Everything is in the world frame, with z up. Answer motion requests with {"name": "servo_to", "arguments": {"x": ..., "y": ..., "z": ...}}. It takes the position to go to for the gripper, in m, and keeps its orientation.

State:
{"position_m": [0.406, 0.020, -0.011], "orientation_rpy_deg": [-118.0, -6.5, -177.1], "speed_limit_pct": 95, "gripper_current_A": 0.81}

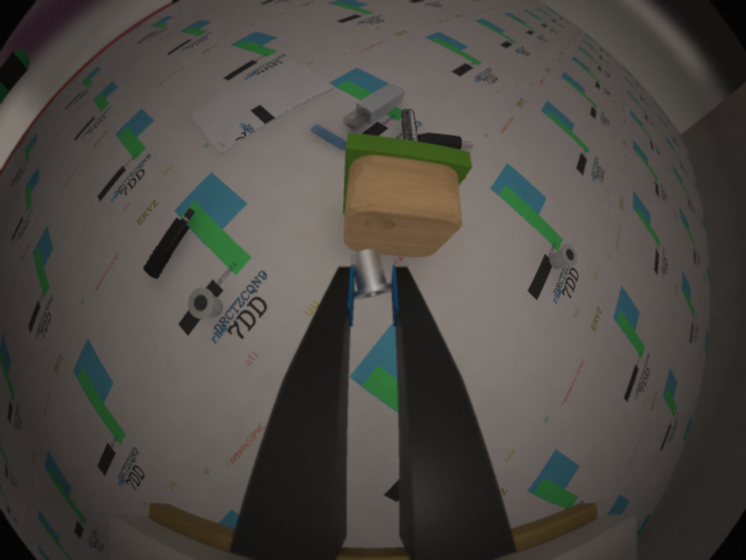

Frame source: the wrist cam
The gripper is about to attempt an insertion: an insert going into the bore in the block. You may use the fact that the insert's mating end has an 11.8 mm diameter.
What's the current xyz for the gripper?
[0.406, 0.020, -0.011]
